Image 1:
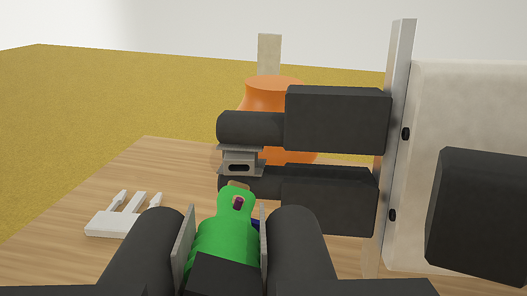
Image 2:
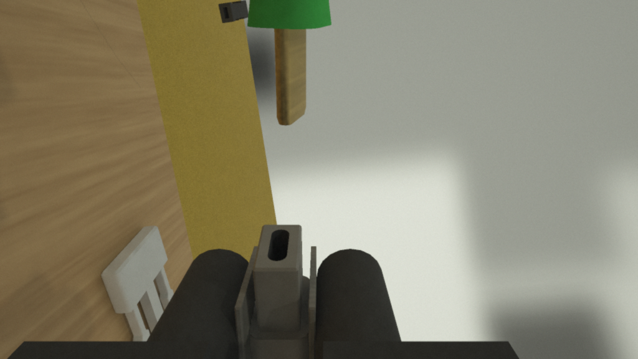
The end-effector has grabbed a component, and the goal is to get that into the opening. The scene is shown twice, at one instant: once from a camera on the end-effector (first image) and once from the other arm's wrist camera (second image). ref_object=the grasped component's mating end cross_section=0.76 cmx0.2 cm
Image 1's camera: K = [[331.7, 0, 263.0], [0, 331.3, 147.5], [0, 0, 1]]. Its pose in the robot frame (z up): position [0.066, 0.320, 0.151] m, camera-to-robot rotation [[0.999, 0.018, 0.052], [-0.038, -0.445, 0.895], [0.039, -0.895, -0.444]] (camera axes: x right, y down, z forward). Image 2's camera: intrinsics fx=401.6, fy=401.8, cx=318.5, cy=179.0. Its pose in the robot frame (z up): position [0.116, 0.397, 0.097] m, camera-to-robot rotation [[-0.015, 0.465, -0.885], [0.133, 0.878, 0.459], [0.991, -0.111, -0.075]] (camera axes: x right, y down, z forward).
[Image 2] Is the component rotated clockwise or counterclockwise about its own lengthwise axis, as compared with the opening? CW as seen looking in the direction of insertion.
Clockwise
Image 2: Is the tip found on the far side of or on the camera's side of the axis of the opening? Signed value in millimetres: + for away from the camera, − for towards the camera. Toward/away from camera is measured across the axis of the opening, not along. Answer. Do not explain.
-1.2
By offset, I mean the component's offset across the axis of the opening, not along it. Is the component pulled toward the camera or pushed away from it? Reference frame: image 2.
pulled
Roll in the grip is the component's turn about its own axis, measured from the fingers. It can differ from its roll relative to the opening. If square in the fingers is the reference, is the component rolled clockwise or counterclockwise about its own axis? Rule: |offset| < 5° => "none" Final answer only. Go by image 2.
Clockwise
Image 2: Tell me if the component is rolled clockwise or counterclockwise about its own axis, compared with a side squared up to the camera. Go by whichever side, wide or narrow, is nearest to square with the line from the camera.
Clockwise
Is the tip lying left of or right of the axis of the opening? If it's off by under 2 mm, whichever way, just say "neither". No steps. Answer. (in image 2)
Right
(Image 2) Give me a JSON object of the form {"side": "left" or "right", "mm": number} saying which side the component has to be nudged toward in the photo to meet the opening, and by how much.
{"side": "left", "mm": 2.8}
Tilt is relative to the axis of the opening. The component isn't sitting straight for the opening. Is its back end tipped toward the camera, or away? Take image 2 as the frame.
Away
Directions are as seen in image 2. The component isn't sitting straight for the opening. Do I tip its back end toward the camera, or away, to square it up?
Toward
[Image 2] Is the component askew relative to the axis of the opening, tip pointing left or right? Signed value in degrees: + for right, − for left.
-1.1
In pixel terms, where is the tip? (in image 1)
[239, 184]
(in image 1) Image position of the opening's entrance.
[239, 167]
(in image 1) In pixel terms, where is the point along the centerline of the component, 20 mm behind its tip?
[233, 213]
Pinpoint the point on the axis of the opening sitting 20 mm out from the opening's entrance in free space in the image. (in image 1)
[236, 189]
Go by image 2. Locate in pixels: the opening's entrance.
[278, 244]
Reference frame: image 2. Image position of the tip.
[292, 118]
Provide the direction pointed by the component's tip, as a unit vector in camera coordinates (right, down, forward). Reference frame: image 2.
[-0.02, 0.91, 0.42]
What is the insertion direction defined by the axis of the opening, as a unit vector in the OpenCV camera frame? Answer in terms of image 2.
[0.00, 0.89, 0.45]
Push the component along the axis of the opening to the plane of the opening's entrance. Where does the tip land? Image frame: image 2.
[296, 247]
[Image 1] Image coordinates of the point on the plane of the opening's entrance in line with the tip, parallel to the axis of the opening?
[241, 161]
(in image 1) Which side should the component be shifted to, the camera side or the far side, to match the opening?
The far side, 2.9 mm.
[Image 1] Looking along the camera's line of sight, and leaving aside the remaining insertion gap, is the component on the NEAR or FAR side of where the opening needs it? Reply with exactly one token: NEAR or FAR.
NEAR
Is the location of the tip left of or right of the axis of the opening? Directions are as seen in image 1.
Right
